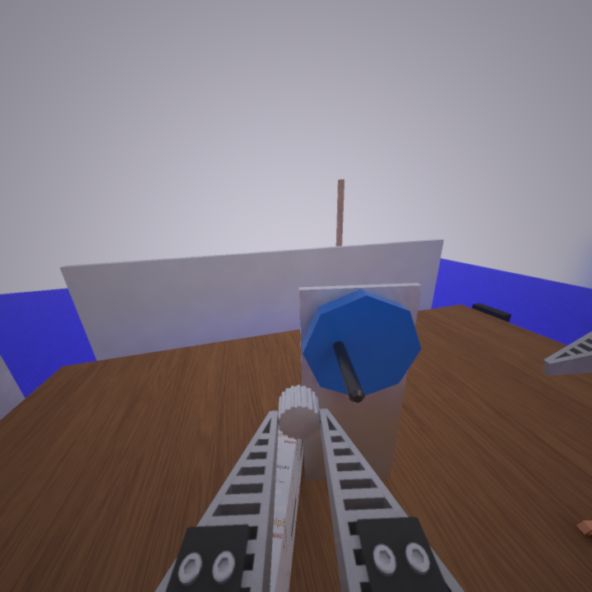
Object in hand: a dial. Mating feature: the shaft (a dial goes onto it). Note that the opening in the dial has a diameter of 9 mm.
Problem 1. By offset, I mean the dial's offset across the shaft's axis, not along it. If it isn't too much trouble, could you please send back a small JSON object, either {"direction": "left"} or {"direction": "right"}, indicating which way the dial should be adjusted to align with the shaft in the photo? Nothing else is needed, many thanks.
{"direction": "right"}
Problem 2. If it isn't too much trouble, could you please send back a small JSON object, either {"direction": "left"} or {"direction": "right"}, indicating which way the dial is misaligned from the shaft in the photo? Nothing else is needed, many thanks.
{"direction": "left"}
